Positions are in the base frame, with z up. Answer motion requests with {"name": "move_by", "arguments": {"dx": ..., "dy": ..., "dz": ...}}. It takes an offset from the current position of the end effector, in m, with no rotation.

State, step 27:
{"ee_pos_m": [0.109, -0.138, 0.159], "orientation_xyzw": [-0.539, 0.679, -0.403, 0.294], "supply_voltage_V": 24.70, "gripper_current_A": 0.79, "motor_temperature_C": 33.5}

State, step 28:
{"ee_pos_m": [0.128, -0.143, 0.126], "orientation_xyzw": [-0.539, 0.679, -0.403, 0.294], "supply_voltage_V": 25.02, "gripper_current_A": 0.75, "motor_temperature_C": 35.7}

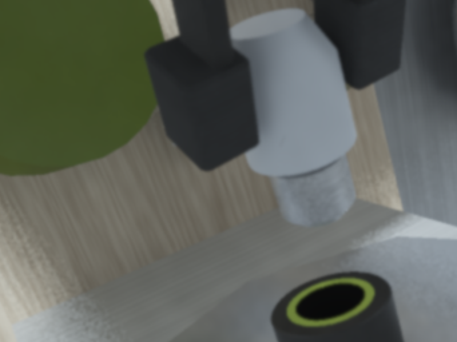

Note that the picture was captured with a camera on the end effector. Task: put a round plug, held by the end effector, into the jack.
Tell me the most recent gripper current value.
0.75 A
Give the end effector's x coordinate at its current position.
0.128
